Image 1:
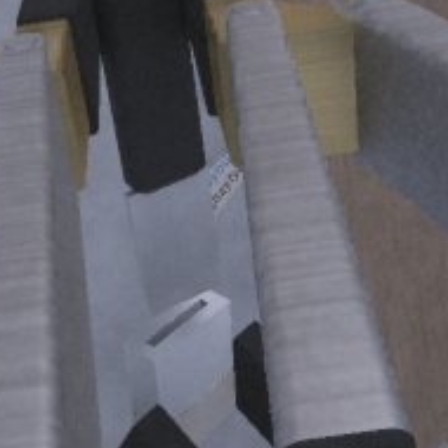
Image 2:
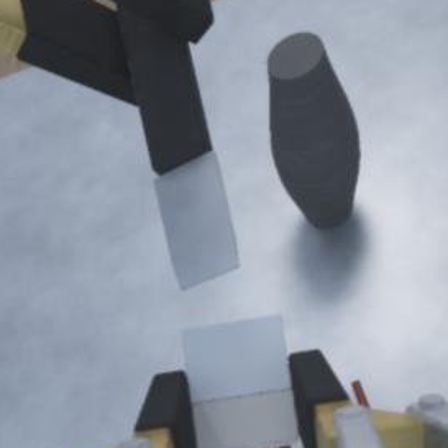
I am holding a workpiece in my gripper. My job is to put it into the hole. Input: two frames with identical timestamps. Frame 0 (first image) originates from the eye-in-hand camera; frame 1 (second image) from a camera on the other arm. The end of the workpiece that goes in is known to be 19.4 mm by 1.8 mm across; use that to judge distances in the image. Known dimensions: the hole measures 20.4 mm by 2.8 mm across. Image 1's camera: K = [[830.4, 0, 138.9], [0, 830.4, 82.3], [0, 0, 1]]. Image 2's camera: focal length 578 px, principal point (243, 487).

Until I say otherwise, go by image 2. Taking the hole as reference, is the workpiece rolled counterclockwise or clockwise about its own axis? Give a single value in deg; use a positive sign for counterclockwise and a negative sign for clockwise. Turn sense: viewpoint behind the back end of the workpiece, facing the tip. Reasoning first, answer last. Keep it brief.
Across its tip, its midline runs from (181, 290) to (238, 267)
Matched to the hole, that would run from (177, 286) to (241, 271)
So it's rolled about 20° clockwise
So: -20

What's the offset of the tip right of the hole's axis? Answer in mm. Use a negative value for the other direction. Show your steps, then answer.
Tip at (209, 279), hole at (231, 328)
Gap along the axis ≈ 12.0 mm
Pushed straight in, it lands at (215, 321)
Its miss has a component of 15.1 px left
Scale that way ≈ 3.59 px/mm
Offset = 15.1 / 3.59 = 4.2 mm
So: -4.2

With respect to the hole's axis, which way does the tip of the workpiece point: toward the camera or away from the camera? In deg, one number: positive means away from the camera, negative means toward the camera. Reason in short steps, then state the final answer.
Tip at (209, 279)
50 mm back along its center line: (171, 108)
If it were straight, that would be at (184, 105)
The difference has a component of 0.9 px away from the camera
At about 2.6 px/mm, that's 0.9 / 2.6 = 0.3 mm
Its back end leans asin(0.3 / 50) = 0° that way
So: 0

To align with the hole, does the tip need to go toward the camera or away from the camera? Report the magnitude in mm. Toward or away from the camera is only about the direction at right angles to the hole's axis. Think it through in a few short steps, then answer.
Image 2: tip at (209, 279), hole at (231, 328)
Image 1: tip at (185, 299), hole at (178, 321)
Let g be the gap along the axis, d the offset away from image 2's camera, and s the offset to the right in image 2
s ≈ -4.2 mm
In image 2 it looks 13.6 mm out along the axis: 0.95 g - 0.32 d = 13.6
In image 1 it looks 2.2 mm across the axis (right is positive): -0.73 d + 0.68 s = 2.2
Solving: g = 12.0 mm, d = -6.9 mm
So: away, 6.9 mm

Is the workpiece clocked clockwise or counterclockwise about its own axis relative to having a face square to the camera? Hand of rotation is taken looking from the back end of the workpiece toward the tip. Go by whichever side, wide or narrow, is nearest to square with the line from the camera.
clockwise

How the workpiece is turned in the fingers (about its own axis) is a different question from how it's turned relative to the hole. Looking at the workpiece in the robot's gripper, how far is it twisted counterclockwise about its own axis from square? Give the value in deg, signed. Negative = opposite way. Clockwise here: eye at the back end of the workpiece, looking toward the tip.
25

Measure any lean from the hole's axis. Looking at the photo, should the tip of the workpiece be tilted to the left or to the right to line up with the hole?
To the left.

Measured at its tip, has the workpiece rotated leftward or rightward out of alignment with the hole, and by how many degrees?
Rightward, 4°
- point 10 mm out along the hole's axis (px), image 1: (174, 287)
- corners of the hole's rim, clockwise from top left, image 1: (145, 341), (200, 297), (209, 302), (153, 346)
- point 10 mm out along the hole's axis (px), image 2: (226, 294)
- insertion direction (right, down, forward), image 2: [0.14, 0.99, -0.06]
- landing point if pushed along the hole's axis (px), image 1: (189, 341)

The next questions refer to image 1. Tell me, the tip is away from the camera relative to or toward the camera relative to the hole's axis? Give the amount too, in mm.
toward, 7.8 mm

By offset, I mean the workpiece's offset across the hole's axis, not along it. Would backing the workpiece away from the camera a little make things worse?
No
